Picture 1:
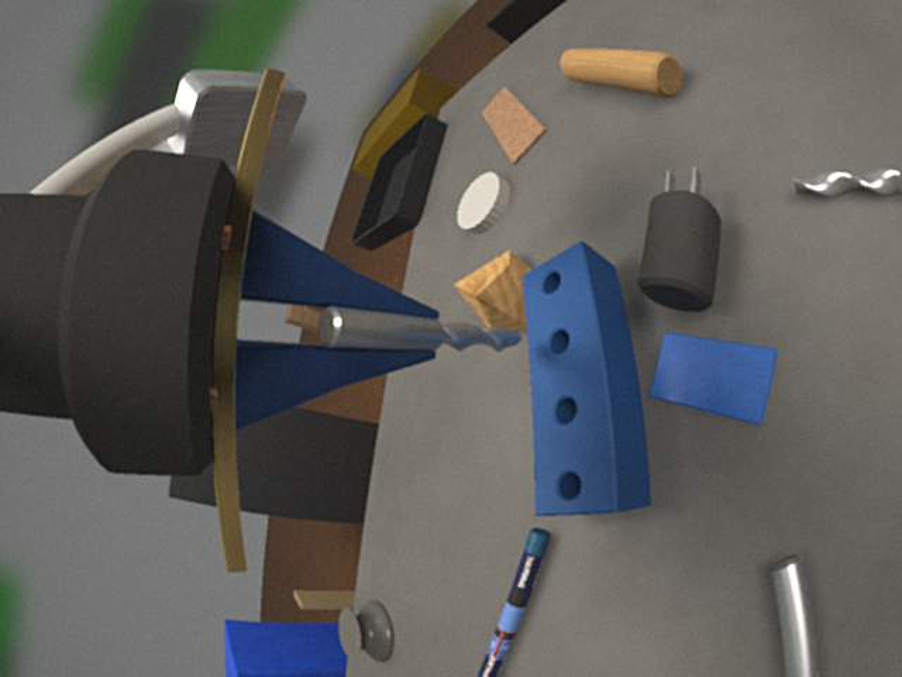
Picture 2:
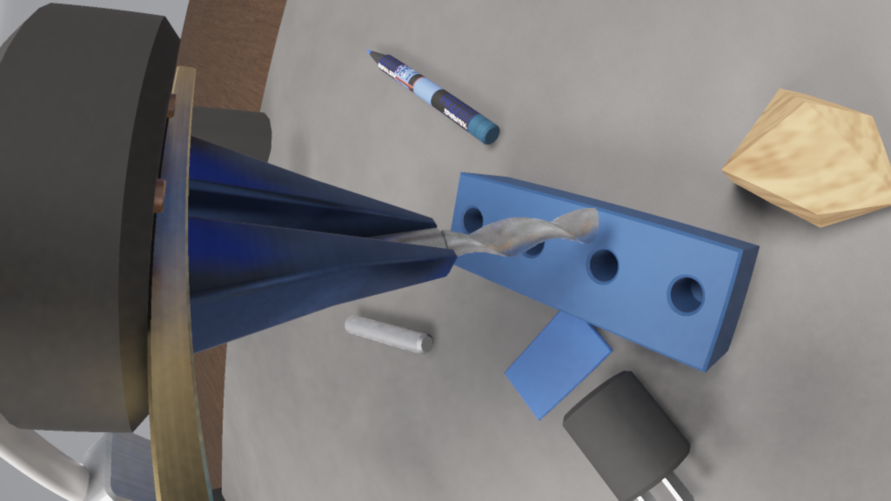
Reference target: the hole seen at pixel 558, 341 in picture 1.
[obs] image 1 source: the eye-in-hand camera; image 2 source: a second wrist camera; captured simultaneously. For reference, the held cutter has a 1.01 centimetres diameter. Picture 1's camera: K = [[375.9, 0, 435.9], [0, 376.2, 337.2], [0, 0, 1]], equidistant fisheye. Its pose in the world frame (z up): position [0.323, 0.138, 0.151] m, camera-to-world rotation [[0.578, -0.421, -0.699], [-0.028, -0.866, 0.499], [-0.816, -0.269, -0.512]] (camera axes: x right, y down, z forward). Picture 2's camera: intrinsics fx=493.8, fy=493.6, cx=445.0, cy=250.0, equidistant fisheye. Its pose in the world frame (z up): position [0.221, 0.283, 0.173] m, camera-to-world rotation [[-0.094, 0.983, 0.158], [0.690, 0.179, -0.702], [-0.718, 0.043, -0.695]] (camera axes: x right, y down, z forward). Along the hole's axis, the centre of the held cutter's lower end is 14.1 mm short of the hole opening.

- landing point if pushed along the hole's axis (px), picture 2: x=614, y=224
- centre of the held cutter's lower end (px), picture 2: x=593, y=224
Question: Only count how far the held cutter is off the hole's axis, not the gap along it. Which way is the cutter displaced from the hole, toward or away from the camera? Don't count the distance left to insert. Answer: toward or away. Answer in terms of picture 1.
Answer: away
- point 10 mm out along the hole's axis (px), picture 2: x=587, y=267
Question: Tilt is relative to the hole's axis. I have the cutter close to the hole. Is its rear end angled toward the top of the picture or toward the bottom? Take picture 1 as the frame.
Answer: Bottom
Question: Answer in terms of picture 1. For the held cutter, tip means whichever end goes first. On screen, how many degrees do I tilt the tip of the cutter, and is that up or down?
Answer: 7°, down
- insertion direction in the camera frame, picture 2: [0.72, -0.04, 0.69]
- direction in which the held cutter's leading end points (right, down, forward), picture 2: [0.90, -0.14, 0.40]
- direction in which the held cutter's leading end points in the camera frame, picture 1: [0.66, 0.05, 0.75]
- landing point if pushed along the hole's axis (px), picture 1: x=533, y=349
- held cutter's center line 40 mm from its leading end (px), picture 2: x=473, y=243
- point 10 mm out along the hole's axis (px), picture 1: x=543, y=334
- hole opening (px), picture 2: x=602, y=265
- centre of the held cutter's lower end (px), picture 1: x=511, y=341
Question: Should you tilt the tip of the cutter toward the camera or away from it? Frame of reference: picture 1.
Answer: toward
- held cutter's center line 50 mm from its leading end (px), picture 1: x=431, y=334
